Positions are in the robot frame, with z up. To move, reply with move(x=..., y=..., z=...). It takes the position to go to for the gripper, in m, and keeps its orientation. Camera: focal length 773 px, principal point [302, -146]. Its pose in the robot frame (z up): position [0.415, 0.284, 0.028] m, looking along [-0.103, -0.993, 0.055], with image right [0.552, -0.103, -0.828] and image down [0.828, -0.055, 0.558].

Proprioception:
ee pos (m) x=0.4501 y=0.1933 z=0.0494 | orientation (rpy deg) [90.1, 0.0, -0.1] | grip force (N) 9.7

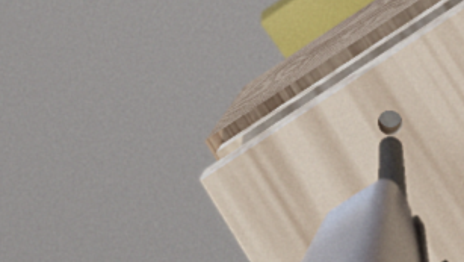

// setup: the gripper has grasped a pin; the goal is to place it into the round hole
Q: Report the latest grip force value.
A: 9.7 N
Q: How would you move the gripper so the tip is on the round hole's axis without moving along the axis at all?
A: move(x=0.4501, y=0.1933, z=0.0494)
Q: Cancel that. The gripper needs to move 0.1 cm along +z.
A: move(x=0.4501, y=0.1933, z=0.0504)
